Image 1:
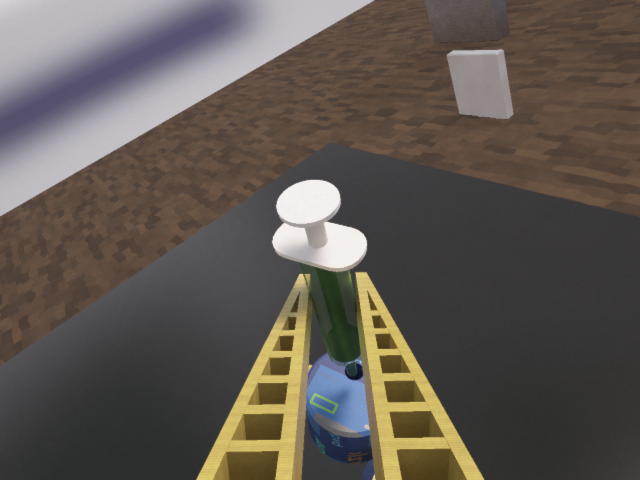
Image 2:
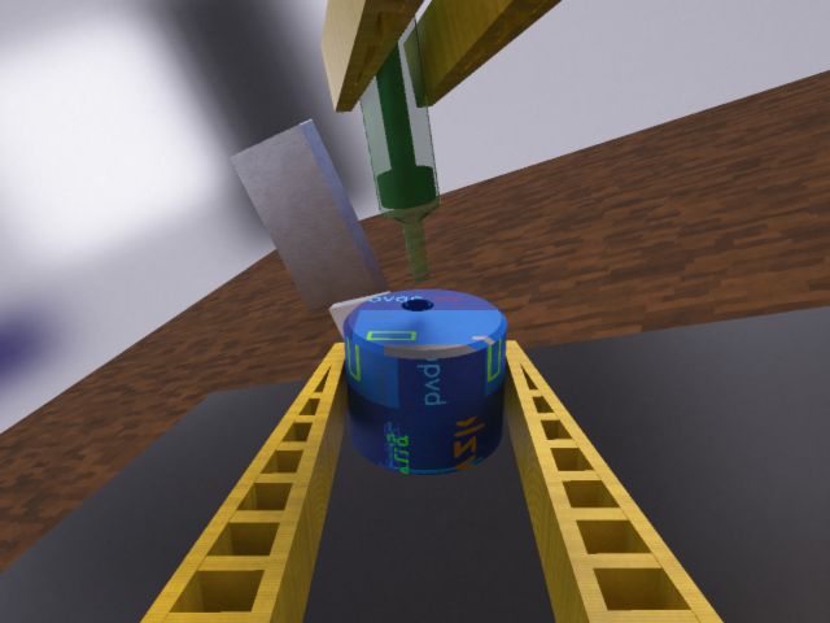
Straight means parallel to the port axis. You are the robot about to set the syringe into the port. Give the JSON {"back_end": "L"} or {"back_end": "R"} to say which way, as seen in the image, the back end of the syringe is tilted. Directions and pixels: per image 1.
{"back_end": "L"}
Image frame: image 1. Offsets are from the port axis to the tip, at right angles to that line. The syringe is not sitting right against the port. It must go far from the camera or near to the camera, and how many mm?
Far from the camera, by 5.0 mm.
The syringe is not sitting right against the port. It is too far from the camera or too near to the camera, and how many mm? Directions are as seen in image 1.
Too near to the camera, by 5.0 mm.
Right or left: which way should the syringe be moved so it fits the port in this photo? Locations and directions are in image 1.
right
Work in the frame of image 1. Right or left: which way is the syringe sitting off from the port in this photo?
left
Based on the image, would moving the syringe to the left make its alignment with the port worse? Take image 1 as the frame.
Yes
